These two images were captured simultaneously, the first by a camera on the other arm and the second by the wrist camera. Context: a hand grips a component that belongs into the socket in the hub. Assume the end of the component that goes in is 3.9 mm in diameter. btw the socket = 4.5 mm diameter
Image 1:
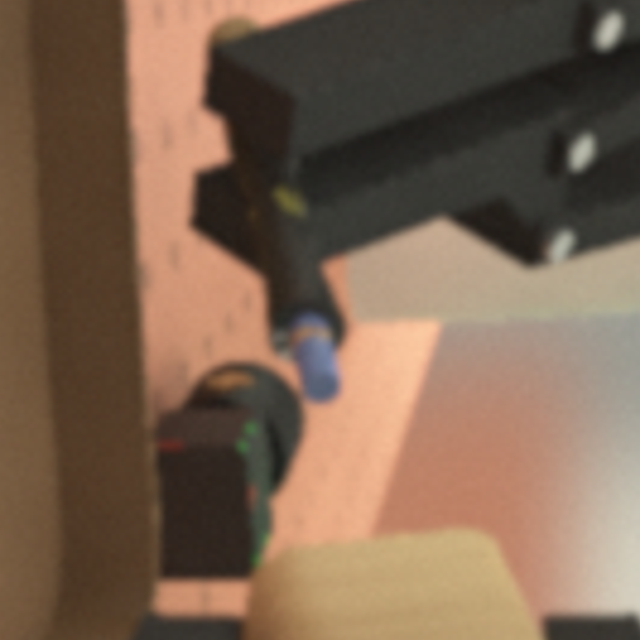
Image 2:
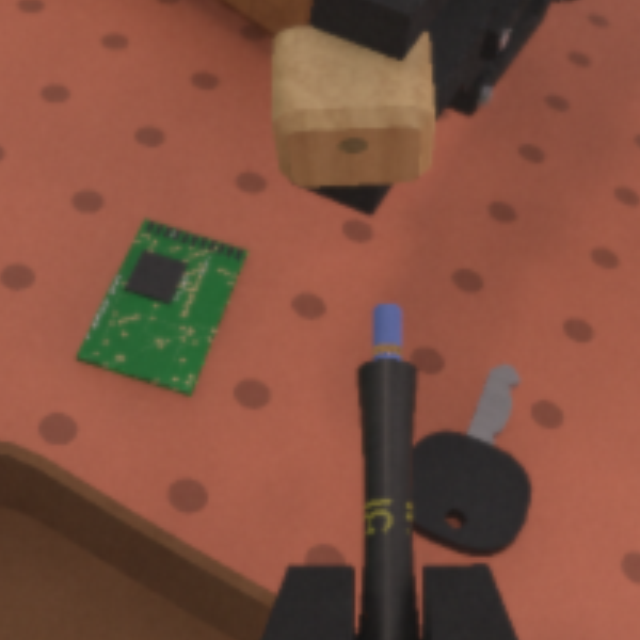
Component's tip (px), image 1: (322, 389)
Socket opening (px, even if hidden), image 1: (395, 614)
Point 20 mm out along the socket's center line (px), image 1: (332, 456)
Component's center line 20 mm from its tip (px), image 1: (292, 271)
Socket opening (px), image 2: (353, 145)
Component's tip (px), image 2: (387, 309)
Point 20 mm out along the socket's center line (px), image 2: (358, 274)
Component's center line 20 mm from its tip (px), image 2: (387, 450)
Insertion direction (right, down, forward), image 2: [-0.08, -0.91, 0.40]
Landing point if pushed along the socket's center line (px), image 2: (378, 144)
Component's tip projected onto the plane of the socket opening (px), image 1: (401, 584)

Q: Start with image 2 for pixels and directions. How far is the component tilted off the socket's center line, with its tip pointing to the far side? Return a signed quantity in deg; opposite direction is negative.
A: 6

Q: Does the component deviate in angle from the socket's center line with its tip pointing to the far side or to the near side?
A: Far side

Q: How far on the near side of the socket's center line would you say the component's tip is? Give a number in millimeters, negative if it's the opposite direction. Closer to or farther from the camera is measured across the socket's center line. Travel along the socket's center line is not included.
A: -0.1

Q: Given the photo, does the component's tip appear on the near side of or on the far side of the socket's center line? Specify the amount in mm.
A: Far side, 0.1 mm

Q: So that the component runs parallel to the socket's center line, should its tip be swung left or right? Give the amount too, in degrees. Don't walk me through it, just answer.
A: Left, 3 deg

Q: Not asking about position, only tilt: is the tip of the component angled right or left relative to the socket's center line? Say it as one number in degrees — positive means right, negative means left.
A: 3

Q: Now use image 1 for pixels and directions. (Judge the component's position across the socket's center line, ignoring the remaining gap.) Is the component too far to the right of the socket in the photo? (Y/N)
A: Y

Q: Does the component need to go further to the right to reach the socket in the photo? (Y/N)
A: N
